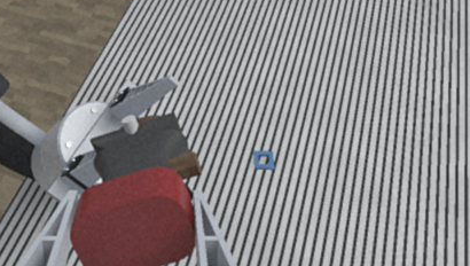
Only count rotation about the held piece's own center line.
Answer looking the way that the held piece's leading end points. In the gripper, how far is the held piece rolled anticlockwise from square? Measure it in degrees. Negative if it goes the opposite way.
20
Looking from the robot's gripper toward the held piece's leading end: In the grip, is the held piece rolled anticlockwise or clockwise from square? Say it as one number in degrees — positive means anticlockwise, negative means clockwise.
20
